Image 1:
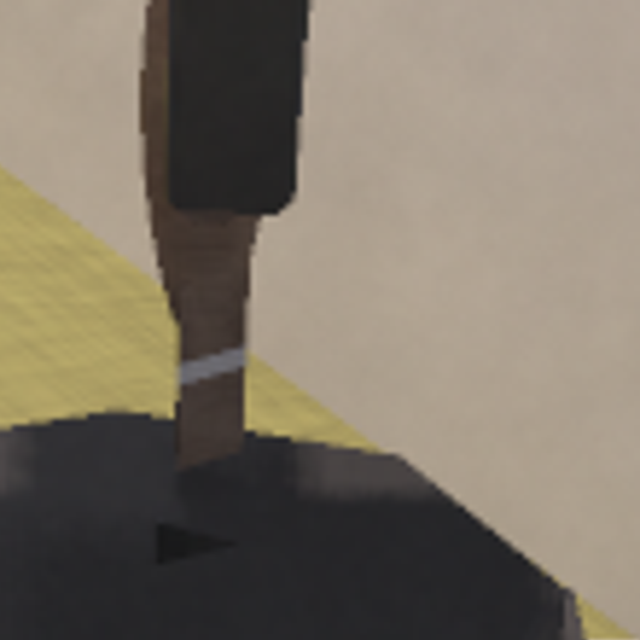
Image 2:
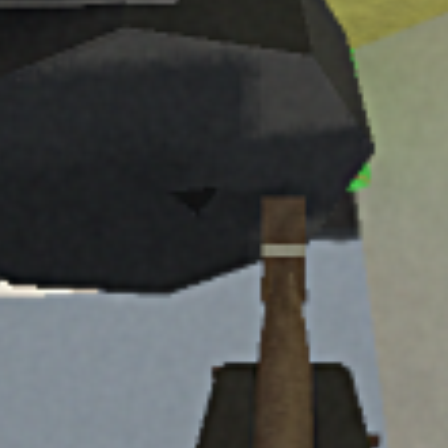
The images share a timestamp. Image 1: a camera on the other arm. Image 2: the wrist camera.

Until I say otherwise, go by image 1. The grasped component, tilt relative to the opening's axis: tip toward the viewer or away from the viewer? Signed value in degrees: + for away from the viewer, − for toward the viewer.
9
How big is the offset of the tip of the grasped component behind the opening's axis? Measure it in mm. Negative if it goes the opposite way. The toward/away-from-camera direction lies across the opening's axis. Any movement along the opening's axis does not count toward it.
9
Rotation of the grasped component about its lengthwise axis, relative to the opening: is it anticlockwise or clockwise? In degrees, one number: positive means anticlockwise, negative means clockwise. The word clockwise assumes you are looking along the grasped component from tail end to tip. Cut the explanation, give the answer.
0
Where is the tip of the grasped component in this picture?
[197, 450]
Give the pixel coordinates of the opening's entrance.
[185, 542]
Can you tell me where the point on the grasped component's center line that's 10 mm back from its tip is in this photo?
[202, 290]
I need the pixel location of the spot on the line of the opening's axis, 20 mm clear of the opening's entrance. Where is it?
[191, 173]
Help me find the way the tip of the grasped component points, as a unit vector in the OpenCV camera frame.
[-0.01, 0.79, 0.61]
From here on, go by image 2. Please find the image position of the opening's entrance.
[195, 198]
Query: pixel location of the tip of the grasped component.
[284, 203]
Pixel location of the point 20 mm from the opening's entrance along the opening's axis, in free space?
[216, 392]
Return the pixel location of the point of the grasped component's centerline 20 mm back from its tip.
[283, 400]
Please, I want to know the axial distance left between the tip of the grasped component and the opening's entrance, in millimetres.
1 mm
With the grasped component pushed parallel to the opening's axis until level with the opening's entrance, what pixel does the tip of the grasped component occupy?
[282, 191]
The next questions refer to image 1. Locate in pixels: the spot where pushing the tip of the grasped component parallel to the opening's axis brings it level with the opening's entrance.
[197, 473]
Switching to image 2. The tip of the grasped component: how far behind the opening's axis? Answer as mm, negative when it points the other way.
1
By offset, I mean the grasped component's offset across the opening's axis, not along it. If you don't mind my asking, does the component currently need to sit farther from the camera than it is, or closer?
closer
